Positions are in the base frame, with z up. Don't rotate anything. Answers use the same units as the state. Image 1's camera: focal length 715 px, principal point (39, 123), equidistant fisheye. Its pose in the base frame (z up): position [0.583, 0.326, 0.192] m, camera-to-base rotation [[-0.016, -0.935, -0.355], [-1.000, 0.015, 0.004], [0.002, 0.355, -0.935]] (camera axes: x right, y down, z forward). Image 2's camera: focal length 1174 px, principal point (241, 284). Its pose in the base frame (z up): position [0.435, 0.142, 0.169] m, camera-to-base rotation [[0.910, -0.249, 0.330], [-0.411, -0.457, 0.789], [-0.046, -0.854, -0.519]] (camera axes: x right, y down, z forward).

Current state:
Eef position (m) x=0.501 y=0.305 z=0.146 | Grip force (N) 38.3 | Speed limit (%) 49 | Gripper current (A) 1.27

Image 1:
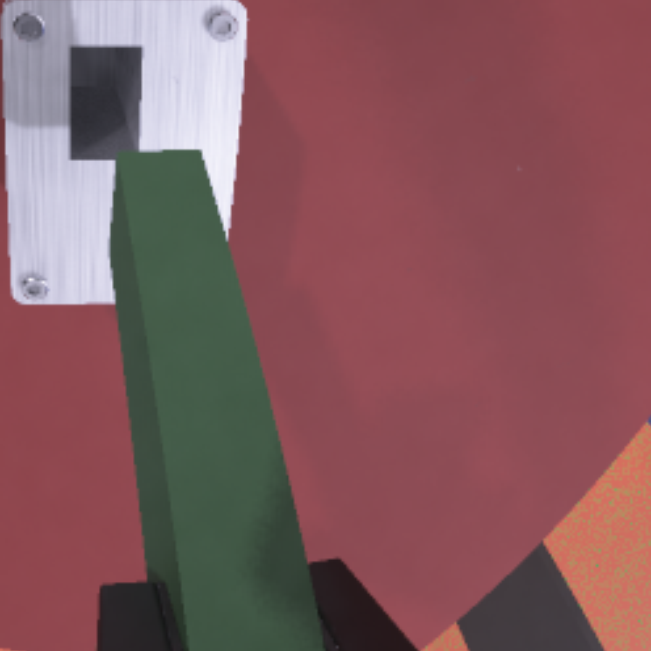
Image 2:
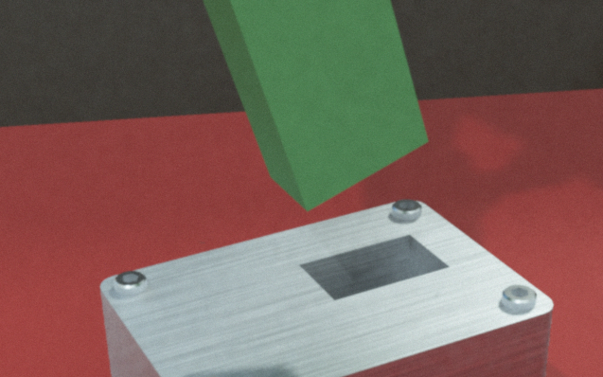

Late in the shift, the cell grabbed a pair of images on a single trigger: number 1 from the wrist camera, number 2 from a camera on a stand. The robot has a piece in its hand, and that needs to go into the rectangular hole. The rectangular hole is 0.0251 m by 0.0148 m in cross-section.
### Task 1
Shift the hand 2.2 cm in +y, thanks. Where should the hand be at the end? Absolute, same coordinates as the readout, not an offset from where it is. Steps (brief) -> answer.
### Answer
Now at x=0.501 y=0.305 z=0.146
Move by x=0.000 y=0.022 z=0.000
x: 0.501 + 0.000 = 0.501
y: 0.305 + 0.022 = 0.327
z: 0.146 + 0.000 = 0.146
Final answer: x=0.501 y=0.327 z=0.146
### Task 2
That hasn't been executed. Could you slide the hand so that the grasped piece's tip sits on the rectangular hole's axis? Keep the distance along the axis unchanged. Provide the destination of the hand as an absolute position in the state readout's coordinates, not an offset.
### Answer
x=0.510 y=0.311 z=0.146
